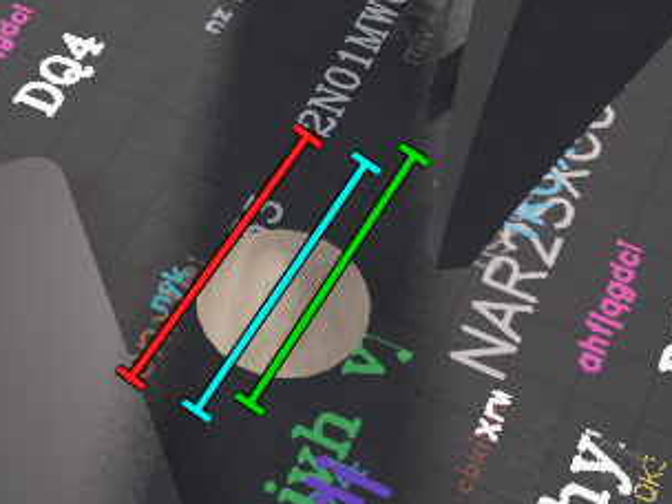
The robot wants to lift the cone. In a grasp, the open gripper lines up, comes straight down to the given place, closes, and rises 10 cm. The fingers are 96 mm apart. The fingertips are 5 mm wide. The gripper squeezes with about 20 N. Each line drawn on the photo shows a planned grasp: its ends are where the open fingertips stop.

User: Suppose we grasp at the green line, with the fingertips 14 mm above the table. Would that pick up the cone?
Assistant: No
